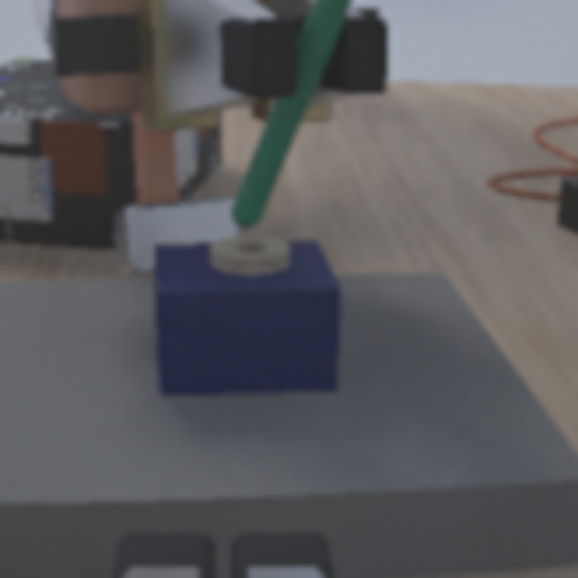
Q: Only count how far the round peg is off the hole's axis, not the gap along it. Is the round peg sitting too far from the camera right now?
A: No
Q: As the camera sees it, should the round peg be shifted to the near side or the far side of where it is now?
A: the far side
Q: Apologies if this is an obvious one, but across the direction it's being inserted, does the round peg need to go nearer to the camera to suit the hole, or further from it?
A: further
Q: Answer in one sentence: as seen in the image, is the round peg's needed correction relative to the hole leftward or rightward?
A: Its needed correction is rightward.
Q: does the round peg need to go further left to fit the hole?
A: no
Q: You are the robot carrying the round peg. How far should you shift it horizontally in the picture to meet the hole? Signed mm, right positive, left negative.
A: +2.2 mm
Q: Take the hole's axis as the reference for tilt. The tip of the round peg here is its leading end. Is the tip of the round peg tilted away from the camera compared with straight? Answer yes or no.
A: yes
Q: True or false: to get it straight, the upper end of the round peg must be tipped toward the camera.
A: False
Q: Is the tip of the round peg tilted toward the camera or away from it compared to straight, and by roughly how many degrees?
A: Away from the camera, 6°
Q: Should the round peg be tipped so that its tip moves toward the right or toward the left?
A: Its tip should move toward the right.
